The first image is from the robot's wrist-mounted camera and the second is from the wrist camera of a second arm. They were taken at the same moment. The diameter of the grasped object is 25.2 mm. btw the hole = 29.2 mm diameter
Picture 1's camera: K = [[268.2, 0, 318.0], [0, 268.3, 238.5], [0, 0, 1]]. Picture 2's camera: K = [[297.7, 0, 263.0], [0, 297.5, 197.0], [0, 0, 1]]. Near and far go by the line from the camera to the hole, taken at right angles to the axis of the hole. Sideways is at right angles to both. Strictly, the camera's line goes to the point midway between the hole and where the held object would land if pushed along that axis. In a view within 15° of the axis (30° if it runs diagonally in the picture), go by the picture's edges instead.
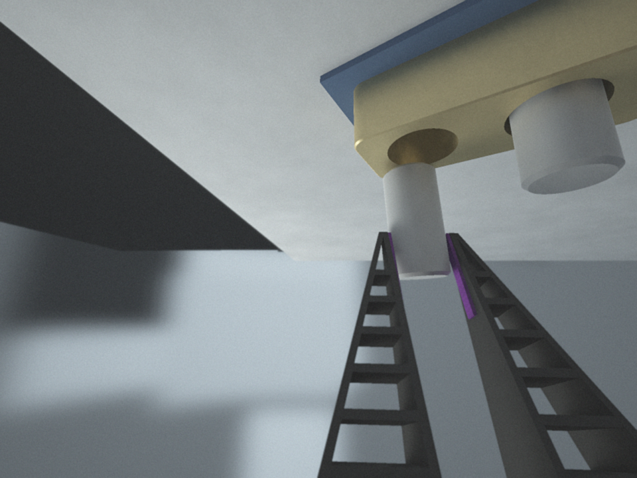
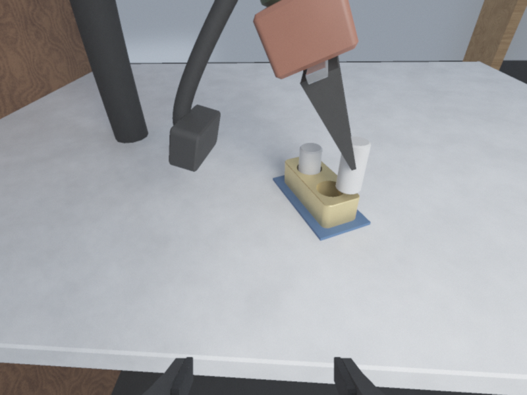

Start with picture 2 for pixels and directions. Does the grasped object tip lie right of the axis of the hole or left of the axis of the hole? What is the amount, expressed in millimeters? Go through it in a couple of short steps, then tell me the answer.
Tip at (347, 188), hole at (330, 188)
Gap along the axis ≈ 2.3 mm
Pushed straight in, it lands at (347, 190)
Its miss has a component of 17.1 px right
Scale that way ≈ 0.99 px/mm
Offset = 17.1 / 0.99 = 17.3 mm
Answer: right, 17.3 mm
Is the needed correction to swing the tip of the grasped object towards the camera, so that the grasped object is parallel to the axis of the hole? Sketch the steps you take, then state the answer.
If it were straight, the grasped object would be seen about 56° from end-on
It's seen about 59° from end-on
Its rear end leans 59 - 56 = 3° away from the camera, so its tip points towards the camera
Answer: no
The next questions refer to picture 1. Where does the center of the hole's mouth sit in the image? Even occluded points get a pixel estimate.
(421, 149)
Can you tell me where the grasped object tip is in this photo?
(408, 173)
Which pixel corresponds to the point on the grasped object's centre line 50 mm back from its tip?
(420, 272)
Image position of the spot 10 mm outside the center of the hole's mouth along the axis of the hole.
(423, 170)
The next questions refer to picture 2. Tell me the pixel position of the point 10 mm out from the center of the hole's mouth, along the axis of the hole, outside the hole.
(331, 180)
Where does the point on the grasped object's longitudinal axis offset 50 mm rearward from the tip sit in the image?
(356, 143)
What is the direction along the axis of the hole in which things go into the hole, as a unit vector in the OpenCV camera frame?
[0.02, 0.80, 0.61]
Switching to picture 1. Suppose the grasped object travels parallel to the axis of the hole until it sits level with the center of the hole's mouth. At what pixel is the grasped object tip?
(407, 168)
